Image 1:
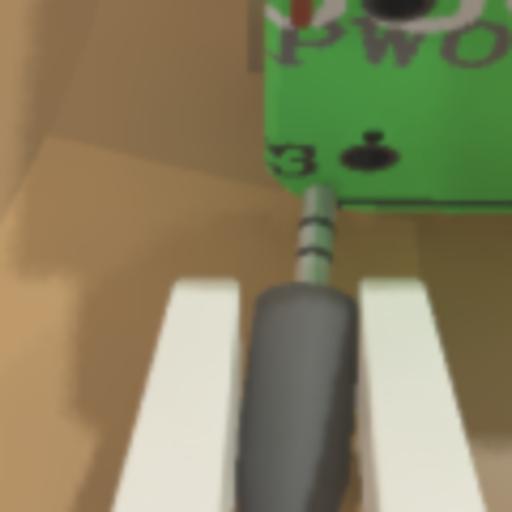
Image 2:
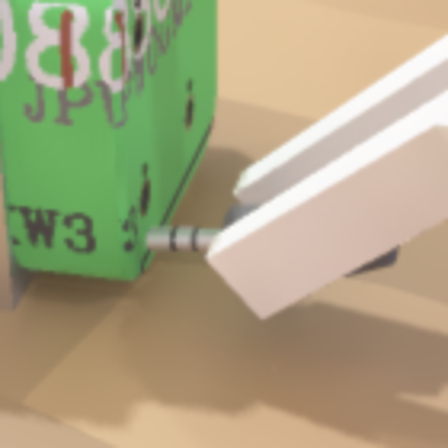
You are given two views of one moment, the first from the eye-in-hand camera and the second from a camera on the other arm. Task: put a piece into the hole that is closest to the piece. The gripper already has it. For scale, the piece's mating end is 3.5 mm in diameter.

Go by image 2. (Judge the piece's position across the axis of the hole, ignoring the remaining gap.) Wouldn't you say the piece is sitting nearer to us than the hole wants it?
Yes

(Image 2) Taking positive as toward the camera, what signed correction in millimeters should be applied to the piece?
-1.4 mm

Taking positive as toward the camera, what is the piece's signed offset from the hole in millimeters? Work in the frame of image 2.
+1.4 mm

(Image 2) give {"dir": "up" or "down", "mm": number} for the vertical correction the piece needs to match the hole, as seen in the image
{"dir": "up", "mm": 6.1}

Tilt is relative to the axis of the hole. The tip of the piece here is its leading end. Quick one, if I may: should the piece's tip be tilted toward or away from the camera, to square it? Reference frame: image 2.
Toward

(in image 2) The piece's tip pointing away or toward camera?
away

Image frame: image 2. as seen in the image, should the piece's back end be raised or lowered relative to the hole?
it should be lowered.
